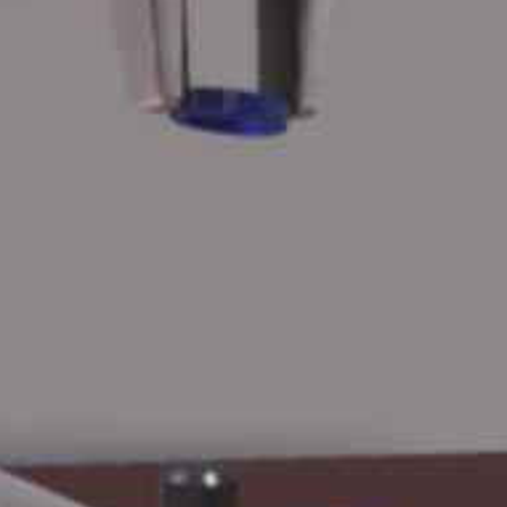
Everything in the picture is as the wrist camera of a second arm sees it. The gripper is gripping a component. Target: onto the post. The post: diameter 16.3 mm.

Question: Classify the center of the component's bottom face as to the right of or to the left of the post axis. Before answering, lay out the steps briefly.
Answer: Bottom at (228, 124), post at (198, 468)
Gap along the axis ≈ 64.9 mm
Pushed straight on, it lands at (227, 460)
Its miss has a component of 28.8 px to the right
Scale that way ≈ 4.81 px/mm
Offset = 28.8 / 4.81 = 6.0 mm
Answer: right
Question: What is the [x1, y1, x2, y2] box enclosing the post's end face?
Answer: [166, 462, 230, 474]
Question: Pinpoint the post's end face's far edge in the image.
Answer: (199, 462)
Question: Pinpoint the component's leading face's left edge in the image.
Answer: (168, 118)
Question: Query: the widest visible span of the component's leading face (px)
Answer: 120
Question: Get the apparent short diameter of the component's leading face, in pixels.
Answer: 22
